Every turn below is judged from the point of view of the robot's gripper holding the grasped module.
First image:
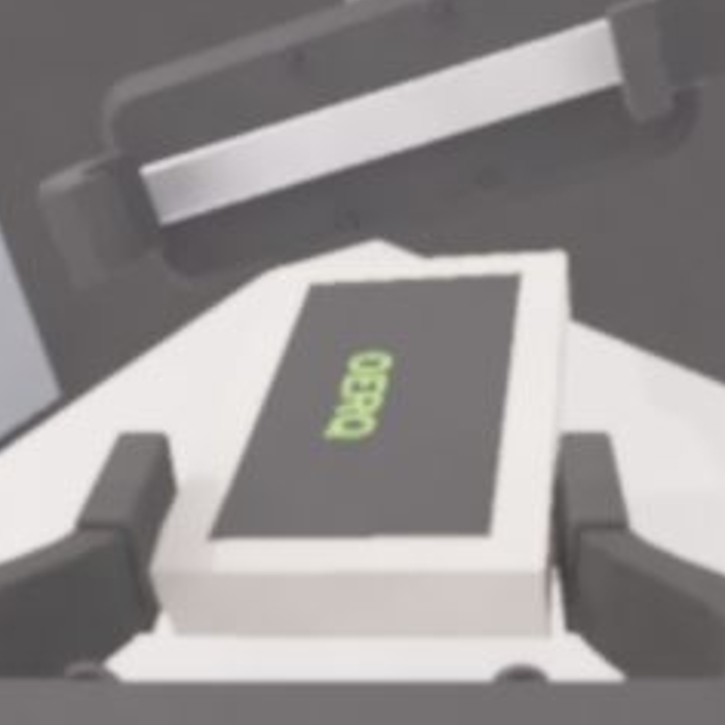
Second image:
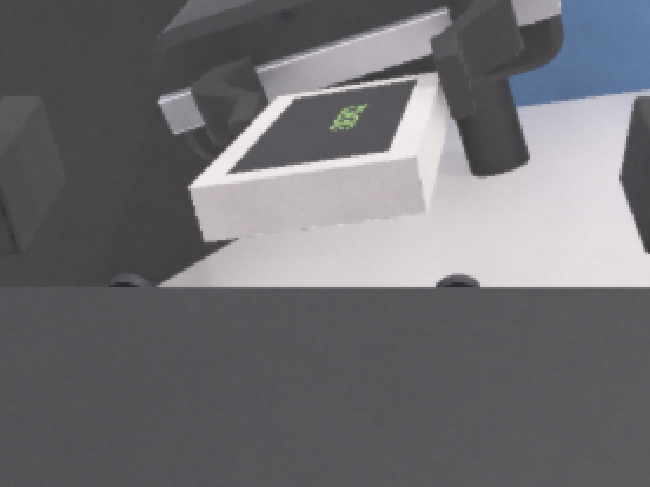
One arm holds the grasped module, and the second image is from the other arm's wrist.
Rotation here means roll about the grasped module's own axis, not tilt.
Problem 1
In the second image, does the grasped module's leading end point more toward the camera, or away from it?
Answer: Toward

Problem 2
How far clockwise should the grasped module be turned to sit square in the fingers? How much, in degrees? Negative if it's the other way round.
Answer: +7
